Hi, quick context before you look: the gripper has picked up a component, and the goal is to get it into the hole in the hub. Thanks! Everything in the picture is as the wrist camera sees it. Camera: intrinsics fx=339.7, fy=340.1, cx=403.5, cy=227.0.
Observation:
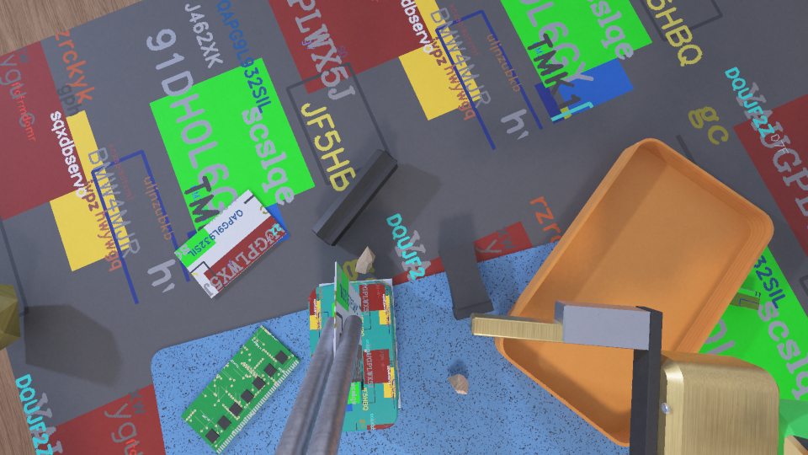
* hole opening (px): (360, 351)
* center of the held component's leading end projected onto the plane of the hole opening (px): (364, 332)
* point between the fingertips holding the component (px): (344, 324)
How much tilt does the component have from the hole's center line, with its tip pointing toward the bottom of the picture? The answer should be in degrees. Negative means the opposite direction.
16.9
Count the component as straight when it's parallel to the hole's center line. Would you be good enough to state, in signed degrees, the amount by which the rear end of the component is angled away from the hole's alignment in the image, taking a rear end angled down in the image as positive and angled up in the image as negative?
-16.9°
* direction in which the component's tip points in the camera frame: [0.02, 0.40, 0.92]
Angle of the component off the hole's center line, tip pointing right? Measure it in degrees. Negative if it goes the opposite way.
0.9
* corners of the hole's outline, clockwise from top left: (357, 313), (359, 313), (363, 389), (361, 389)
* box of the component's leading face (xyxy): [359, 300, 362, 379]
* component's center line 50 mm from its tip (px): (348, 328)
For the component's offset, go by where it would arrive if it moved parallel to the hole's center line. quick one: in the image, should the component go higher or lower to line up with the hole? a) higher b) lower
b
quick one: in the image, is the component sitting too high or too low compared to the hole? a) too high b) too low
a
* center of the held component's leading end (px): (361, 337)
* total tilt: 16.9°
